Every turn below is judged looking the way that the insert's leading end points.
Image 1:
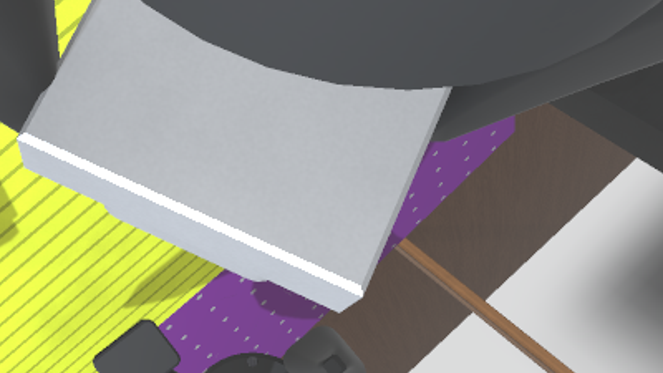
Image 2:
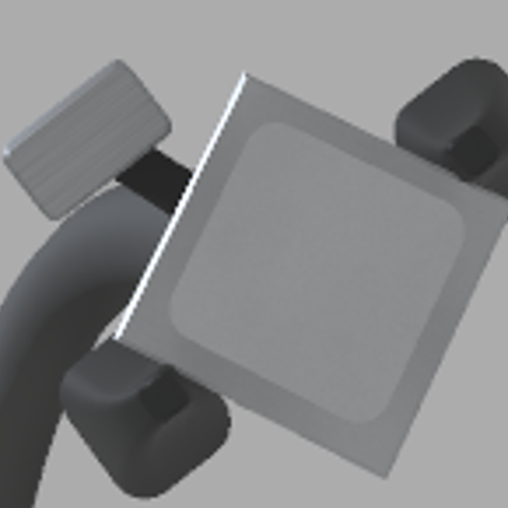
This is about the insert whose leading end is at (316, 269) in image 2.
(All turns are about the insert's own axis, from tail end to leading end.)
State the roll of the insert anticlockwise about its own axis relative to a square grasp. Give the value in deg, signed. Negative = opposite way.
-26
